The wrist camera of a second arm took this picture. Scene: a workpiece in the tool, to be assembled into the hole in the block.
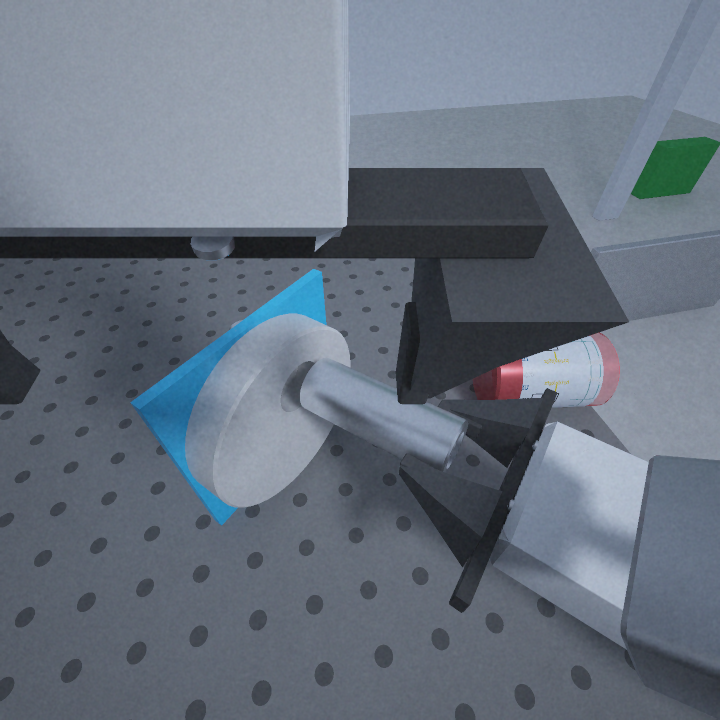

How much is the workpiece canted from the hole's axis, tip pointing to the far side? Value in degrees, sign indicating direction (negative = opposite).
1

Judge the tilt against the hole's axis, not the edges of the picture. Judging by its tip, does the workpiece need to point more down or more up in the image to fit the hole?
up

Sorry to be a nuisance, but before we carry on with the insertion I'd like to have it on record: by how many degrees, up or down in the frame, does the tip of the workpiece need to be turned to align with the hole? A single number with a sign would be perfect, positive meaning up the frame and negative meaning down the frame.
+2°

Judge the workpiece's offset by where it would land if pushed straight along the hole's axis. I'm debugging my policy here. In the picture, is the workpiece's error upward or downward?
Upward
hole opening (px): (300, 386)
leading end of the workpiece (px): (317, 383)
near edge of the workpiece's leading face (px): (305, 376)
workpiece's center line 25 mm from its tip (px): (354, 401)
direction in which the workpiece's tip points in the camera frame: [-0.84, -0.37, 0.40]
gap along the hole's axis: 8.3 mm
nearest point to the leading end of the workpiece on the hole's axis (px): (311, 393)
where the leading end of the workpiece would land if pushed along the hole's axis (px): (306, 377)
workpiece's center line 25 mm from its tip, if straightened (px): (353, 402)
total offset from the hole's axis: 6.7 mm
